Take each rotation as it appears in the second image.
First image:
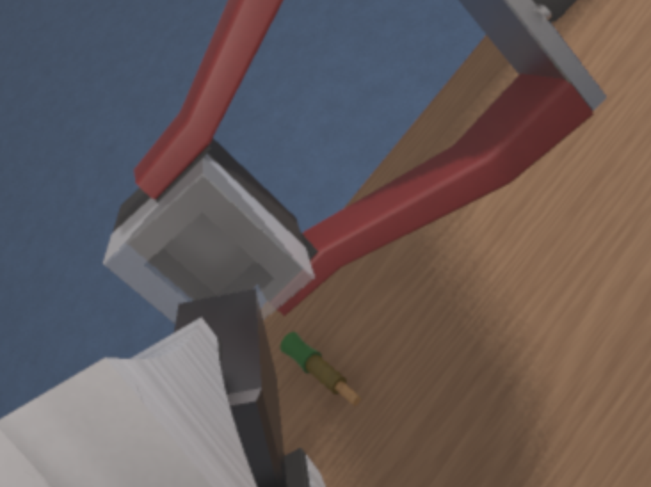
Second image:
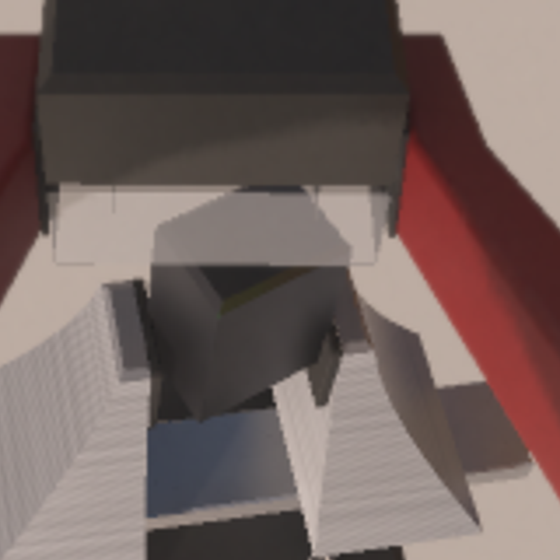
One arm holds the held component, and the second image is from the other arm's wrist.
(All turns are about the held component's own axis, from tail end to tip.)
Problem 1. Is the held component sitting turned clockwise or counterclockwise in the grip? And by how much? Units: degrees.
Counterclockwise, 20.8°

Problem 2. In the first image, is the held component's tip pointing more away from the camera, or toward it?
Away
